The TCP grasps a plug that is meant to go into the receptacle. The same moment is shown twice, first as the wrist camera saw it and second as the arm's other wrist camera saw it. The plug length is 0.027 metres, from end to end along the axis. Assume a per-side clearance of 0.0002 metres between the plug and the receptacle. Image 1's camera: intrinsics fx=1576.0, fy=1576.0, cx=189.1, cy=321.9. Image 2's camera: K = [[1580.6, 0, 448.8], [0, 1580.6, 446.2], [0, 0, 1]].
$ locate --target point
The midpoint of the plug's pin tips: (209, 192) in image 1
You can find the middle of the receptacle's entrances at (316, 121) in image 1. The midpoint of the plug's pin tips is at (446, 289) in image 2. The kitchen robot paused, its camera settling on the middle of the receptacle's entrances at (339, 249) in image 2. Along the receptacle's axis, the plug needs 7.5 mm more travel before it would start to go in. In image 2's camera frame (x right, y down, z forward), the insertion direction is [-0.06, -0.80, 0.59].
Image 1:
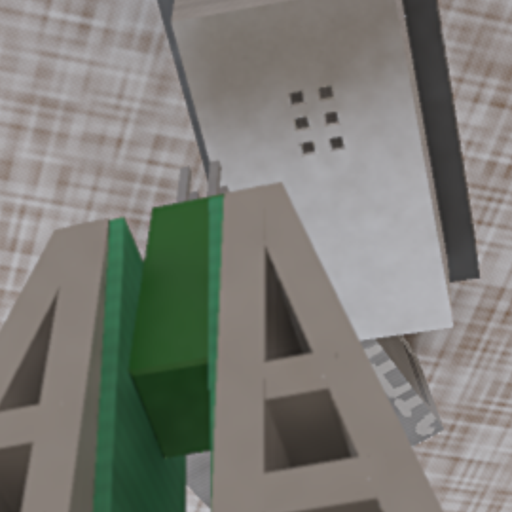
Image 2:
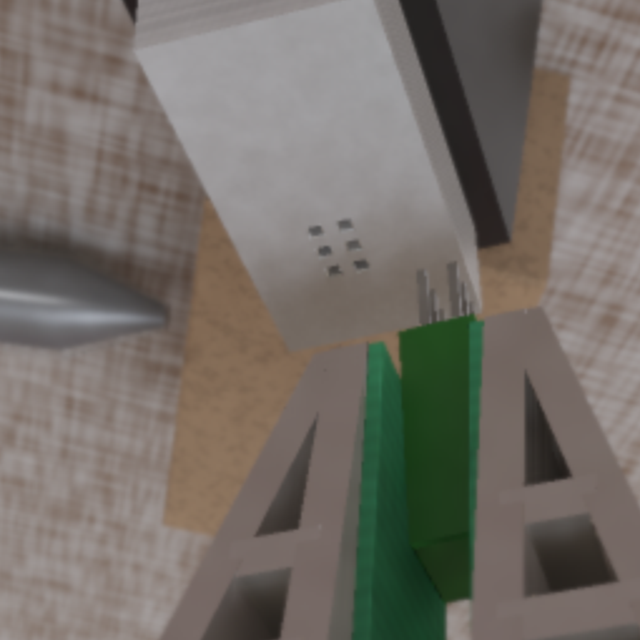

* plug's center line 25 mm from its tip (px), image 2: (466, 547)
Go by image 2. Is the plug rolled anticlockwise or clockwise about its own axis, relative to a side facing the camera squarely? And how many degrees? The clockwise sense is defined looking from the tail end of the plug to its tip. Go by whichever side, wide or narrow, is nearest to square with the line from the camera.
anticlockwise, 13.0 degrees
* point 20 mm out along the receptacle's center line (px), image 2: (343, 436)
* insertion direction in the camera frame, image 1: [0.07, -0.63, 0.77]
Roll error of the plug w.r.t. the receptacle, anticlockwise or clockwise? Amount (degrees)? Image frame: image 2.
anticlockwise, 2.1 degrees
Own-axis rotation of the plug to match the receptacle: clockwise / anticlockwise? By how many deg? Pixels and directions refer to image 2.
clockwise, 2.1 degrees
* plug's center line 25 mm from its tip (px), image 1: (188, 394)
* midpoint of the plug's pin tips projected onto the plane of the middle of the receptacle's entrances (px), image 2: (441, 223)
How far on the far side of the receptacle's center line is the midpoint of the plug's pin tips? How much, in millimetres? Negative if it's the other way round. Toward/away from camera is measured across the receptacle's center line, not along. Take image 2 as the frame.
-3
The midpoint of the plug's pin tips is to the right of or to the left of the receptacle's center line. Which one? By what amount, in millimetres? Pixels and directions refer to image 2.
right, 9 mm
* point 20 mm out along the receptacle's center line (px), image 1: (315, 263)
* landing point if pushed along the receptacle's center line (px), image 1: (214, 143)
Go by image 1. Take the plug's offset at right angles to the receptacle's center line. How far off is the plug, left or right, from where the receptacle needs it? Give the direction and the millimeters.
9 mm left
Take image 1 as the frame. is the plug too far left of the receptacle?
yes
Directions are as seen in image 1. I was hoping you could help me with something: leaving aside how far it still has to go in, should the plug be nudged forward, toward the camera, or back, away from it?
forward
